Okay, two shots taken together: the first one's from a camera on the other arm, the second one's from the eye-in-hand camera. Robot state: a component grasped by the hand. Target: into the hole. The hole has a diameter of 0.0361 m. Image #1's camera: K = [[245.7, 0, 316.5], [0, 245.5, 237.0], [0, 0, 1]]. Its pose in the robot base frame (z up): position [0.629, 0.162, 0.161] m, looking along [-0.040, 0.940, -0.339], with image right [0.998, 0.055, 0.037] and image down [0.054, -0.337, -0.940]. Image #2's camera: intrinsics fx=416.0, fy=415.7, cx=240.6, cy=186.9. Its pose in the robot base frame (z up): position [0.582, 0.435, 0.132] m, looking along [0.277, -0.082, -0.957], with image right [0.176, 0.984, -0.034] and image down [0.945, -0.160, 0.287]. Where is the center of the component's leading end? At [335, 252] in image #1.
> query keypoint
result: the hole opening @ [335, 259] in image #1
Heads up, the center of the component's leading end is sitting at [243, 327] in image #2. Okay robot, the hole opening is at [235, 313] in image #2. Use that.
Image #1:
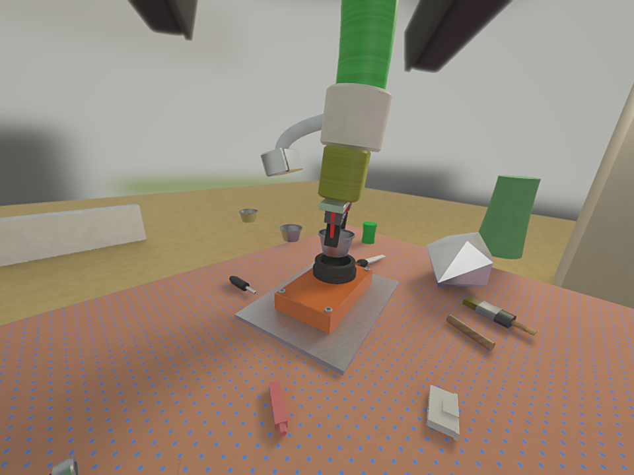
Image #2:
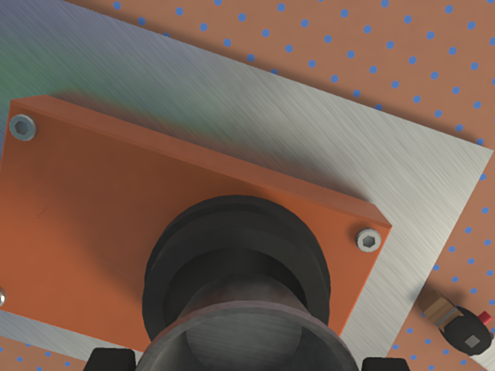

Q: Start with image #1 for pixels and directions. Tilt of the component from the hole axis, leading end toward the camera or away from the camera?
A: toward
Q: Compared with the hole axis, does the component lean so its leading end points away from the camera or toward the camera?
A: toward
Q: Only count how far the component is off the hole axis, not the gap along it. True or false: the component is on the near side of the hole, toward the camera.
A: False
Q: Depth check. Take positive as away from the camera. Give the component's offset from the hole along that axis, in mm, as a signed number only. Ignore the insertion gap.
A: +2.5
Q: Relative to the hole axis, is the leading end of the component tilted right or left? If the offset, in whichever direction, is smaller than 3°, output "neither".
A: neither
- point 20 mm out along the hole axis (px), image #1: [336, 243]
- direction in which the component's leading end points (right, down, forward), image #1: [-0.05, 0.95, 0.29]
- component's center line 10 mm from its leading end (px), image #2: [245, 357]
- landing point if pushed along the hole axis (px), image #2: [244, 310]
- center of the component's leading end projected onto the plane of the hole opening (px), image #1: [334, 258]
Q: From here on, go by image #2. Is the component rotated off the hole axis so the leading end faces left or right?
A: left
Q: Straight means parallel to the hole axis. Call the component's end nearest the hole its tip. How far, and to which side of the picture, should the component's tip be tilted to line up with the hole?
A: 3° to the right
